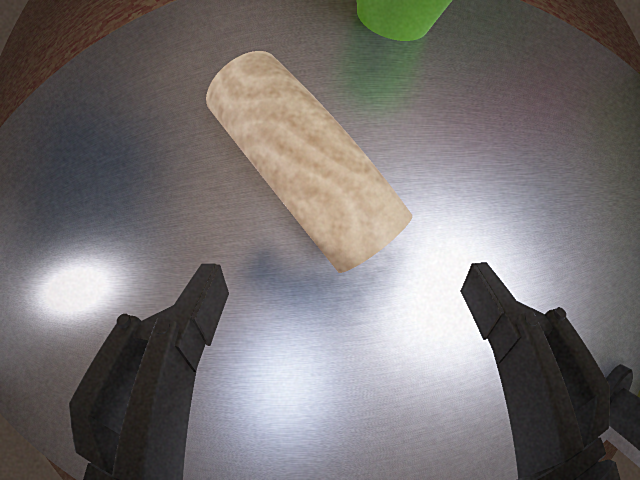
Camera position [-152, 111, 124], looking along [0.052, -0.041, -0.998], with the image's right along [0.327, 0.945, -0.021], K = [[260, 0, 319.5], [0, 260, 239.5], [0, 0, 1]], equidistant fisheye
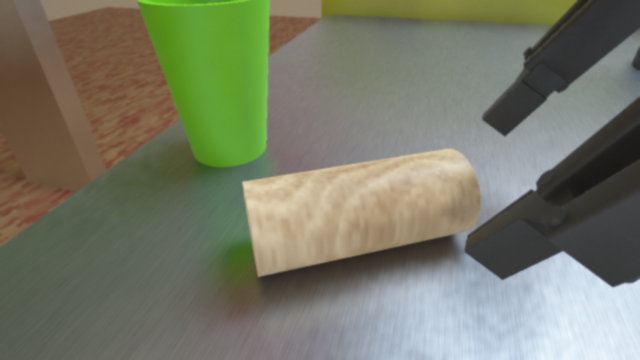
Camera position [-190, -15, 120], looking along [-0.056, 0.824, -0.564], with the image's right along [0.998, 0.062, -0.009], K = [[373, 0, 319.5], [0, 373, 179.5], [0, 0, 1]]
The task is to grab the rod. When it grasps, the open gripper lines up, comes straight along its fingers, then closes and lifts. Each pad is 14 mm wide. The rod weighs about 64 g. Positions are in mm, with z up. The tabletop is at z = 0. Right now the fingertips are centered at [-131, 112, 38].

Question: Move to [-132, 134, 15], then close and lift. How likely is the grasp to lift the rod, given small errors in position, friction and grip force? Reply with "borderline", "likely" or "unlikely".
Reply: unlikely
